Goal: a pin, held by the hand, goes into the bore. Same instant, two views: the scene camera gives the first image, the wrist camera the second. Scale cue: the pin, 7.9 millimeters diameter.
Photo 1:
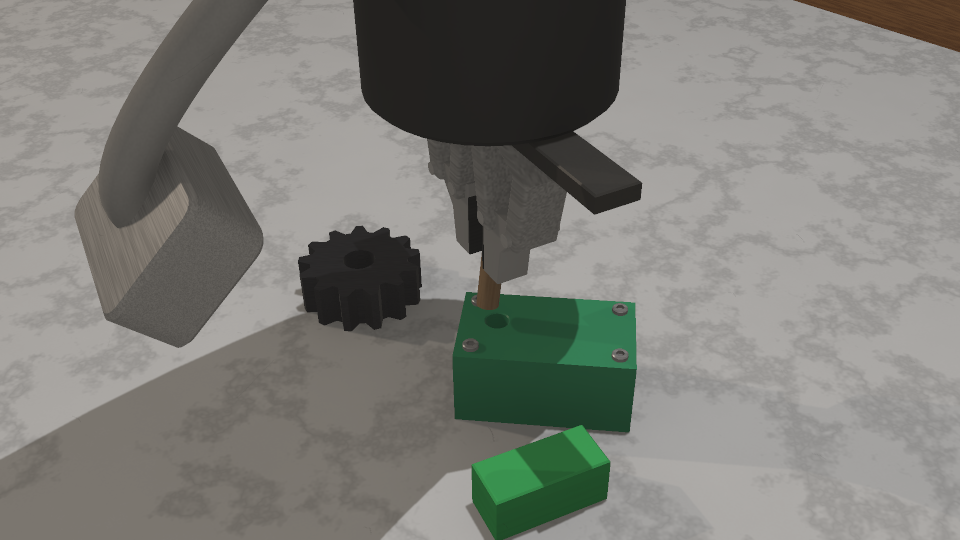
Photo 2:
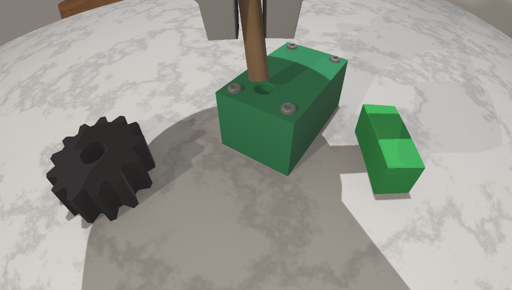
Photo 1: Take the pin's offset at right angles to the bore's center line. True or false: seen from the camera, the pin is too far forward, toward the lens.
False
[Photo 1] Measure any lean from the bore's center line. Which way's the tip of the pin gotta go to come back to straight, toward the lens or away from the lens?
Away
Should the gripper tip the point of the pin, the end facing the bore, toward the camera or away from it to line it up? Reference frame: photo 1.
Away from it
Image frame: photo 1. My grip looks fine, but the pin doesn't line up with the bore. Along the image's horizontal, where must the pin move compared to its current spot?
To the right of it.
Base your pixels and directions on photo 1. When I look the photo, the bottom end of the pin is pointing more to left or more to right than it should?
left
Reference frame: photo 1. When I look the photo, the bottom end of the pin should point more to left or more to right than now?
right
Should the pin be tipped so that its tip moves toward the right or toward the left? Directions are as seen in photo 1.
Its tip should move toward the right.
